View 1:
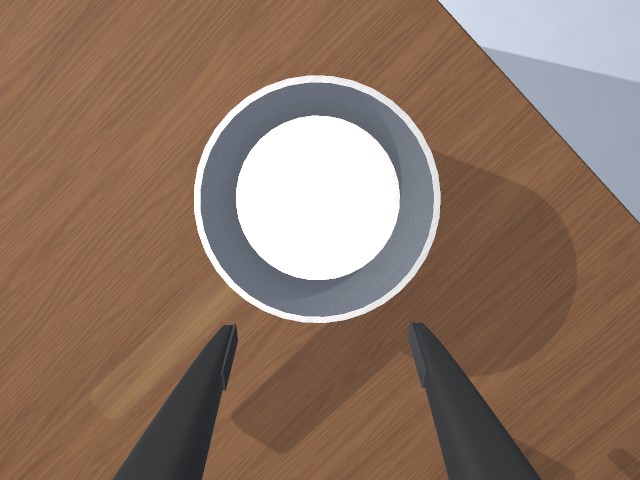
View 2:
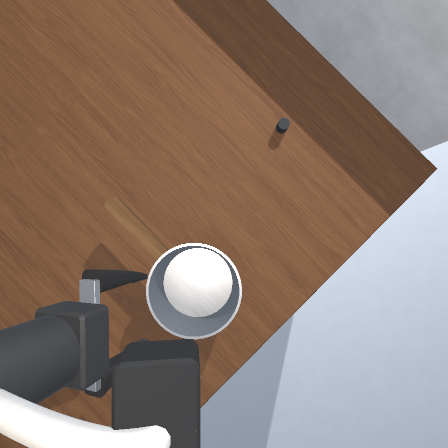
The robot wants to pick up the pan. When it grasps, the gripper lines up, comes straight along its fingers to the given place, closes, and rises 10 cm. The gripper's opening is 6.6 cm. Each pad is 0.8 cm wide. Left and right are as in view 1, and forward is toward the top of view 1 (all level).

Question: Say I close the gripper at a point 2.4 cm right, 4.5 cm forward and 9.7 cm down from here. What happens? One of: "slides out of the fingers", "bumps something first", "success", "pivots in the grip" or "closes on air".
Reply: bumps something first
